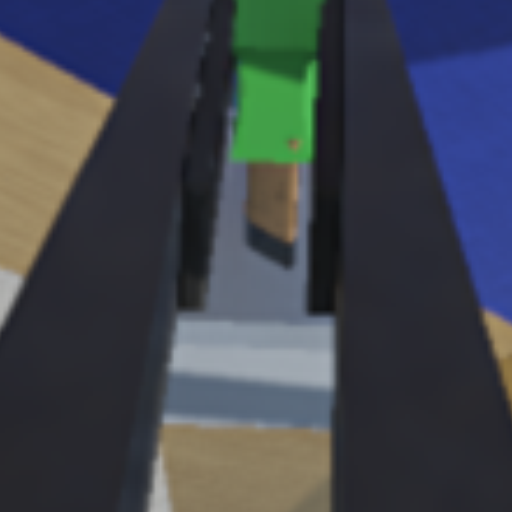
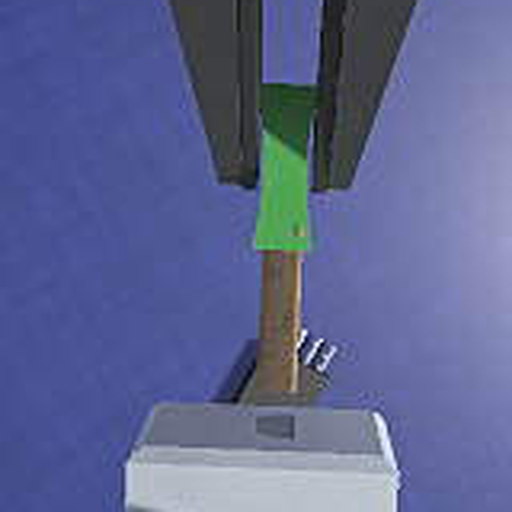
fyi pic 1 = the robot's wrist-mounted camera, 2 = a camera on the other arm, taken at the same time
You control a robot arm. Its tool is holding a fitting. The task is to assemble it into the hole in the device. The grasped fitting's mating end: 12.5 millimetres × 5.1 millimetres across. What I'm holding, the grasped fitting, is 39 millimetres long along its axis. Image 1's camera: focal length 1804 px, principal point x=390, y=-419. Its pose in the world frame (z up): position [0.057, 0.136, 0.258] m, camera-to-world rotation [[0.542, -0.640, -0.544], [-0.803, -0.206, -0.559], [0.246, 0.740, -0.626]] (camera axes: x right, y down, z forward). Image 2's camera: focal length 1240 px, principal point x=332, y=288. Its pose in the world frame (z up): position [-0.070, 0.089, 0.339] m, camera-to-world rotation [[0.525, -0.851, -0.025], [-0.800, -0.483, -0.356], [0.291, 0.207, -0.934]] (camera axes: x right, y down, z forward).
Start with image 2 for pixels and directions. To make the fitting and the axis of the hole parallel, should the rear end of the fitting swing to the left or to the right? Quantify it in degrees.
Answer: right, 0.2°
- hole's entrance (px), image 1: x=271, y=208
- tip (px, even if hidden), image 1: x=272, y=183
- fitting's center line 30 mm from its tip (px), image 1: x=277, y=34
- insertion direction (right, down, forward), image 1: [-0.07, 0.69, 0.72]
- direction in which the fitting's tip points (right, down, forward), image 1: [-0.06, 0.69, 0.72]
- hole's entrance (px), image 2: x=275, y=425
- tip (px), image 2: x=276, y=382
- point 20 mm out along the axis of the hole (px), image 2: x=281, y=278
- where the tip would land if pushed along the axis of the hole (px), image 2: x=274, y=425
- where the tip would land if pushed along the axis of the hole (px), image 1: x=271, y=209
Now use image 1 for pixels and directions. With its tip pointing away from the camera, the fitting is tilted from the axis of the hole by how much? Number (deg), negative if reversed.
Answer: -0.1
